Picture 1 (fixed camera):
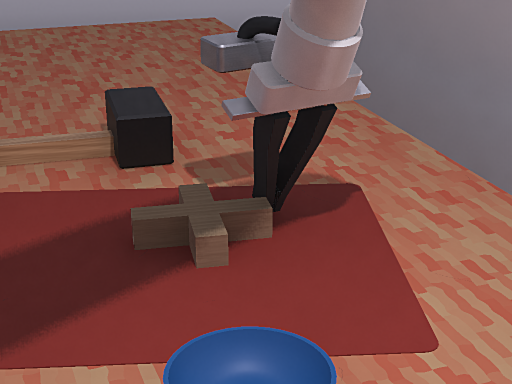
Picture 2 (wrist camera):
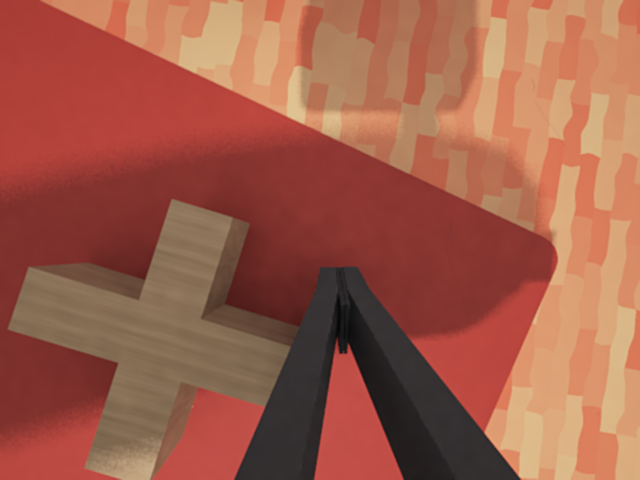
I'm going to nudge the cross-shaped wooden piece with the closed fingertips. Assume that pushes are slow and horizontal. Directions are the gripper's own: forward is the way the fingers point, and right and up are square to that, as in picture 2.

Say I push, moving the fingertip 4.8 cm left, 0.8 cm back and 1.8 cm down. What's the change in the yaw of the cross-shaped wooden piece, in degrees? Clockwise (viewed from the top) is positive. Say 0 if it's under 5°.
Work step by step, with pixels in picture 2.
The push goes from (338, 289) to (233, 333).
In picture 2, it goes mostly left.
The center of mass is at (177, 330). Projected to the push's height, it's at (181, 327).
The push's line passes below the center of mass.
Pushing left, below the center of mass, turns it clockwise.
Answer: 28

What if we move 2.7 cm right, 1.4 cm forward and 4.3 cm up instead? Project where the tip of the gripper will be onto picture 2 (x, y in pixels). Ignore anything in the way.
(398, 188)

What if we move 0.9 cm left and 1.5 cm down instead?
(319, 316)
